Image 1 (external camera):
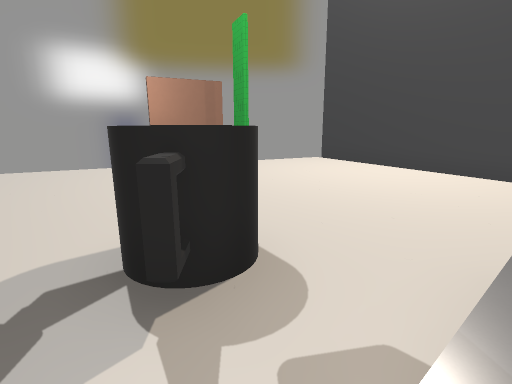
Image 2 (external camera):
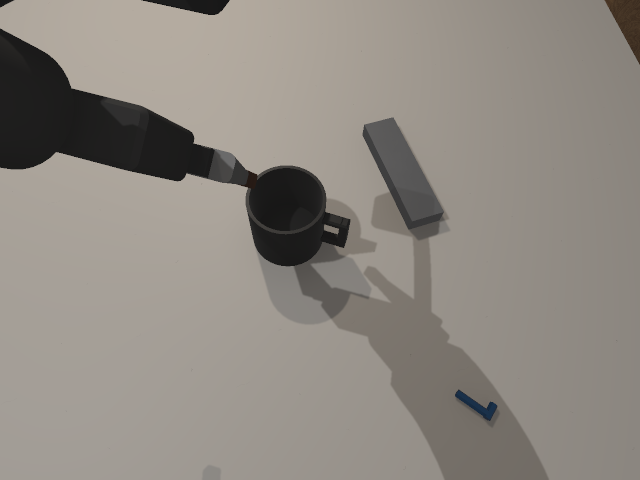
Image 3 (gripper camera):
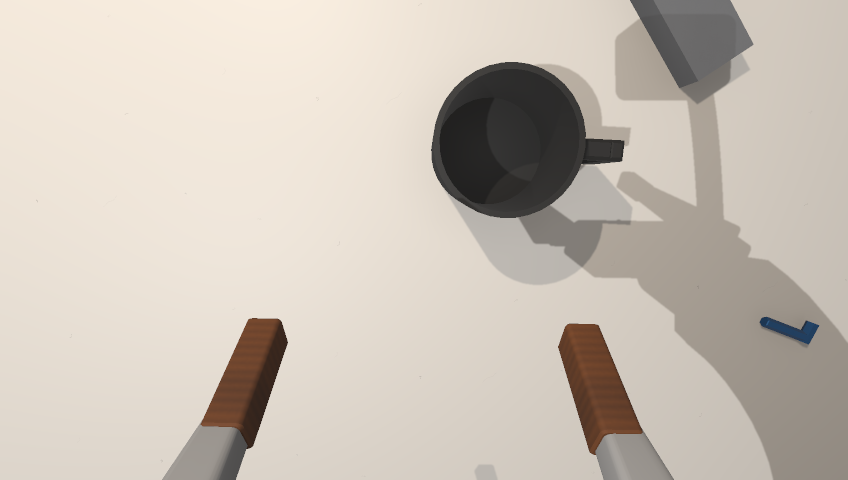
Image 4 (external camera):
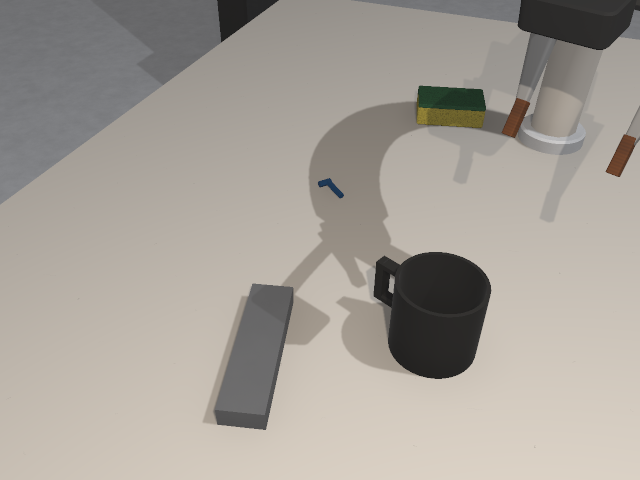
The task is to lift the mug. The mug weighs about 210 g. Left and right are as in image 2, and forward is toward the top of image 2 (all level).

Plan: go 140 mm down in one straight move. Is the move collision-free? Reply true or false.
true
